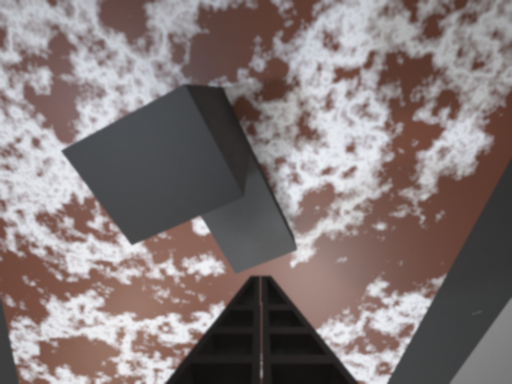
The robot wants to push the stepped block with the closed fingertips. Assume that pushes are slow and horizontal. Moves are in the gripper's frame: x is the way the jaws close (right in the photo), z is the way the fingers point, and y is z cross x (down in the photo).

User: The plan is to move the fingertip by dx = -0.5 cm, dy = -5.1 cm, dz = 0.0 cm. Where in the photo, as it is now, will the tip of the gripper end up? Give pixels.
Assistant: (242, 156)

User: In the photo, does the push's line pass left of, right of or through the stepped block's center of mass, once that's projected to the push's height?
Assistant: Right of it

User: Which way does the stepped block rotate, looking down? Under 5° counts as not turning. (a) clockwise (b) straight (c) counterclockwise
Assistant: c

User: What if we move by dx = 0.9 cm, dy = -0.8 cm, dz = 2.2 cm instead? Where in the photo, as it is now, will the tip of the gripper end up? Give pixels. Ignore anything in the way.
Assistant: (280, 240)

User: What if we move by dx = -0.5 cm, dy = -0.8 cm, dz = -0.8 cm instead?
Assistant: (246, 288)

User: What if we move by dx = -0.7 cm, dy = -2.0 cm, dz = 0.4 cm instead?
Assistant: (240, 236)

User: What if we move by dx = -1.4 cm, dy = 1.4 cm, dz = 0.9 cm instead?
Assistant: (228, 299)

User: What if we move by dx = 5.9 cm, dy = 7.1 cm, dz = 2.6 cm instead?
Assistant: (366, 355)

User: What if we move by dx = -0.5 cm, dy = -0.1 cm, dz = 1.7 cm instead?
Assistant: (249, 259)

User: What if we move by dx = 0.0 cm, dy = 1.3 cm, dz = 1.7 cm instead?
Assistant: (260, 286)
